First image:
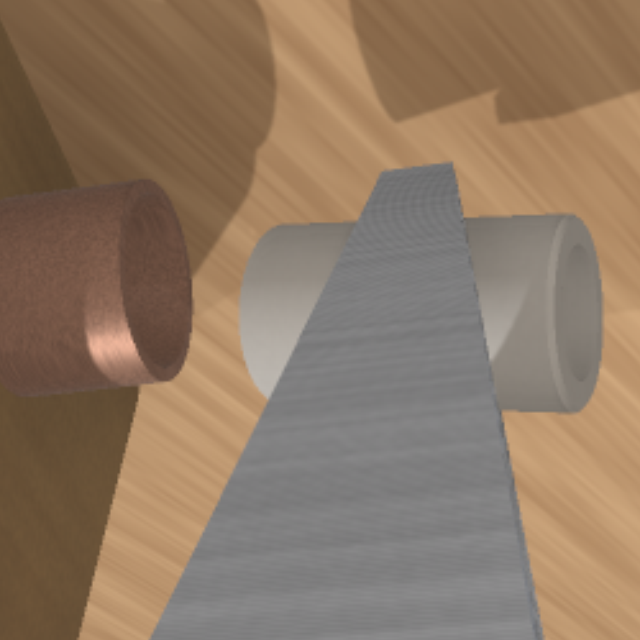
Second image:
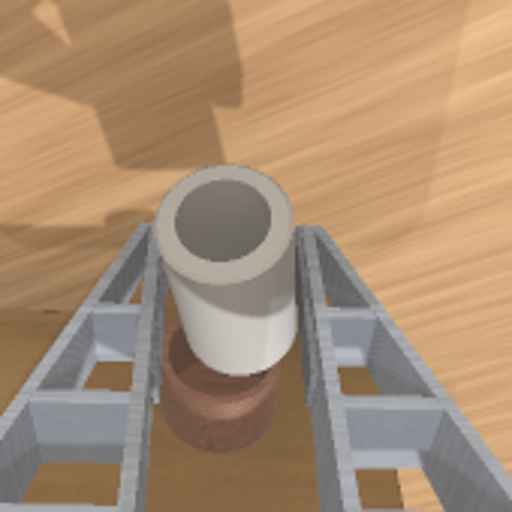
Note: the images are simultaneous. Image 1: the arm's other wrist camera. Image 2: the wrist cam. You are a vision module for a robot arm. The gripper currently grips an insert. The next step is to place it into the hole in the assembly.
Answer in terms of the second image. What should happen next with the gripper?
Swing the insert's rear end 6 degrees right and 16 degrees away from the camera, pivoting on its tip. Move the insert 3.0 mm left and 3.9 mm away from the camera. Then push it straight in.
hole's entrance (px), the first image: (158, 279)
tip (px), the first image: (286, 313)
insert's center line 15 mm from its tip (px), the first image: (428, 312)
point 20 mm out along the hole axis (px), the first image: (354, 255)
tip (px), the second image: (240, 320)
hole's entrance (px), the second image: (220, 351)
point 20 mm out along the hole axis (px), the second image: (224, 268)
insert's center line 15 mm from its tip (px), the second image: (232, 274)
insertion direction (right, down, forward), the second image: [-0.02, 0.77, 0.64]
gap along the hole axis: 12.9 mm
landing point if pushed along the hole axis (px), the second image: (237, 371)
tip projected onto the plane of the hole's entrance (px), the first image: (160, 328)
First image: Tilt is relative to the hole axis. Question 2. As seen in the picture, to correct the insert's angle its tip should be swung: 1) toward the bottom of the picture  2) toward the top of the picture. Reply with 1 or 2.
1
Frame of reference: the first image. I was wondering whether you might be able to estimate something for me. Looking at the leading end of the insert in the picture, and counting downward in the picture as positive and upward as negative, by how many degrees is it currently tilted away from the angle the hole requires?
-5°
